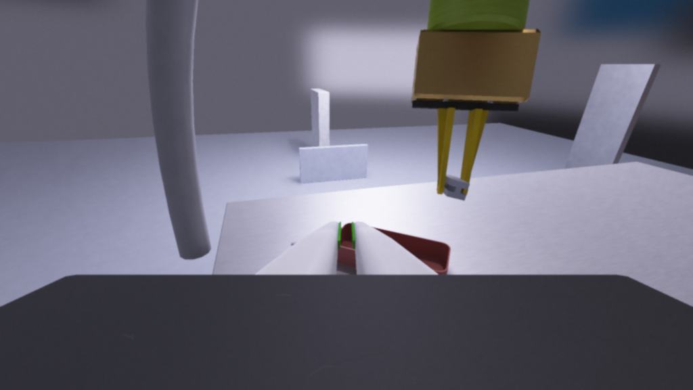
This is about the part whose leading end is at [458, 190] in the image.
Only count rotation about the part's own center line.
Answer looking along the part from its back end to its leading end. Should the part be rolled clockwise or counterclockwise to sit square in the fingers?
clockwise
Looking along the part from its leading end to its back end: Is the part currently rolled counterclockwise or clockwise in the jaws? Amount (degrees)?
clockwise, 9°
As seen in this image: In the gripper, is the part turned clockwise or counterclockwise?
clockwise
